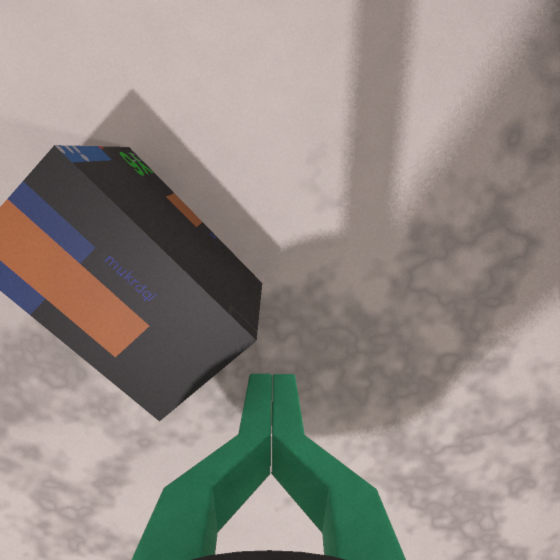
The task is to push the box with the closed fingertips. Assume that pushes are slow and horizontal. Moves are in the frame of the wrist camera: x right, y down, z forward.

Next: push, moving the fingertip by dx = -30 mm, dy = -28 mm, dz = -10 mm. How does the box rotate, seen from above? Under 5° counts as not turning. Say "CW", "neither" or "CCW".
neither

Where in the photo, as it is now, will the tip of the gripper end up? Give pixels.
(187, 323)

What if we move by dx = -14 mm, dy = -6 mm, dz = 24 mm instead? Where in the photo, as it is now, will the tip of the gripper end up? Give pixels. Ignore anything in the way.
(241, 364)

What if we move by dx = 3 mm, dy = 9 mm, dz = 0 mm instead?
(280, 419)

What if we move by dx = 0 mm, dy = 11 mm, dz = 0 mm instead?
(272, 424)
